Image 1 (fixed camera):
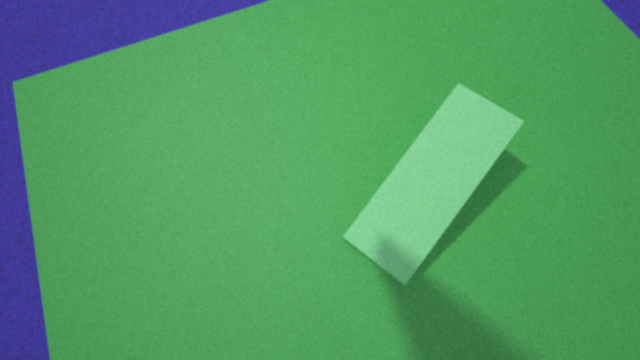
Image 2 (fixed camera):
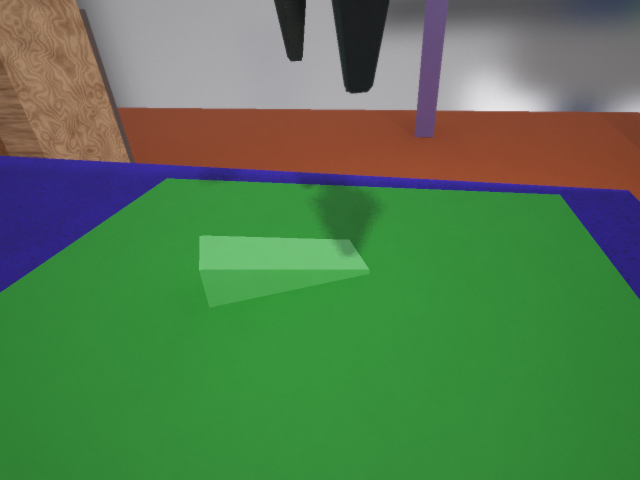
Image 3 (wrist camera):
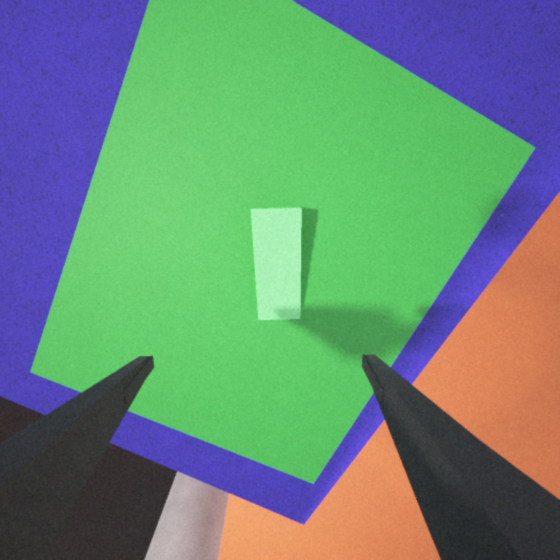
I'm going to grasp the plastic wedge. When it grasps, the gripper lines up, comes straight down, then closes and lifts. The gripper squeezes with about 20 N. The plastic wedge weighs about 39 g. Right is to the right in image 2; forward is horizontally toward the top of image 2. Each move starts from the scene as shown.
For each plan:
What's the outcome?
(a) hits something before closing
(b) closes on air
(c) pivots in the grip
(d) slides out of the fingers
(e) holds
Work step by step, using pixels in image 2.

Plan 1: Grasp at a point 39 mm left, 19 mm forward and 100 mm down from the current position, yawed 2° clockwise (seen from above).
Open fingertips: [258, 213] and [271, 299]
Their height above the table: 7 mm
Way in: clear.
The fingers overlap it by 10 mm from their tips.
Width at the pads: 33 mm
Once gripped, the pads press on it head-on.
Weight: about 39 g
Center of mass: [265, 264], 1 mm horizontally from the middle of where it's gripped
The pads can hold that.
Answer: e

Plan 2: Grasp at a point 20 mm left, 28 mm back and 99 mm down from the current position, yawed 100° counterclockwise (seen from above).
Open fingertips: [189, 328] and [374, 269]
Their height above the table: 8 mm
Way in: clear.
Between the pads: nothing. They close 7 mm to the side of it.
Answer: b

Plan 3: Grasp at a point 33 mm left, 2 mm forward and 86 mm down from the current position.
Open fingertips: [257, 206] and [280, 299]
Their height above the table: 21 mm
Way in: clear.
Between the pads: nothing. They close 5 mm short of it.
Answer: b

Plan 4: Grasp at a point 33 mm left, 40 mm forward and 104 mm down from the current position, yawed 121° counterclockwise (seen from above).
Open fingertips: [213, 268] and [328, 209]
Their height above the table: 4 mm
Way in: a finger hits the plastic wedge at [202, 237].
Answer: a

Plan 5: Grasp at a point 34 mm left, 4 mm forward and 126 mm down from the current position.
Open fingertips: [264, 253] and [287, 356]
Their height above the table: -18 mm
Way in: a finger hits the table at [289, 329].
Answer: a

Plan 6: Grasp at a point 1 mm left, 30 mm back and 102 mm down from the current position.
Open fingertips: [306, 249] and [358, 380]
Their height above the table: 6 mm
Way in: a finger hits the plastic wedge at [301, 243].
Answer: a
